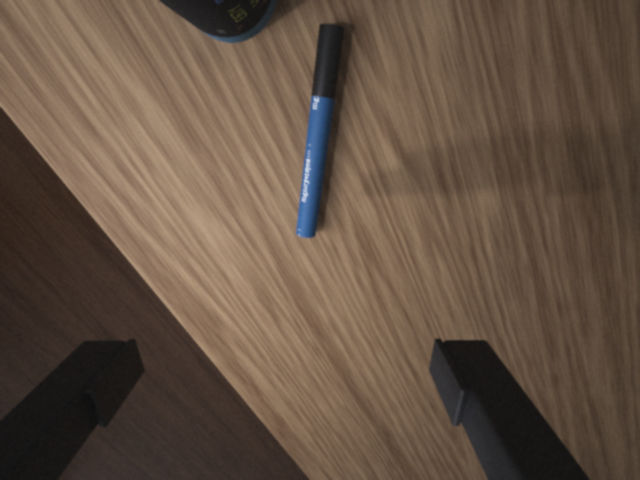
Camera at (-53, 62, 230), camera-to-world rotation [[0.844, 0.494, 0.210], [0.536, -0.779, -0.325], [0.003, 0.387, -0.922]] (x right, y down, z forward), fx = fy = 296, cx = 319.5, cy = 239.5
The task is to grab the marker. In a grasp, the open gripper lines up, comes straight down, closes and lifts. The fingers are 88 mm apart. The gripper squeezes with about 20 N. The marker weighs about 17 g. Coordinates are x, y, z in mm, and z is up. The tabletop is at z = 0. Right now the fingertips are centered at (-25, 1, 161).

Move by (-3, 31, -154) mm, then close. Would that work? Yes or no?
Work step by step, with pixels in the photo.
Open fingertips: (266, 172) and (383, 172)
Their height above the table: 7 mm
Way in: clear.
The fingers overlap it by 9 mm from their tips.
Width at the pads: 16 mm
Once gripped, the pads press on it head-on.
Weight: about 17 g
Center of mass: (317, 143), 21 mm horizontally from the middle of where it's gripped
The pads can hold that.
Answer: Yes

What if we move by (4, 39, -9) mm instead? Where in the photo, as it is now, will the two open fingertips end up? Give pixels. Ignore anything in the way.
(216, 250) and (516, 249)

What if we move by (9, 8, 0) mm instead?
(180, 349) and (472, 349)

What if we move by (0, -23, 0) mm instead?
(117, 399) and (385, 398)
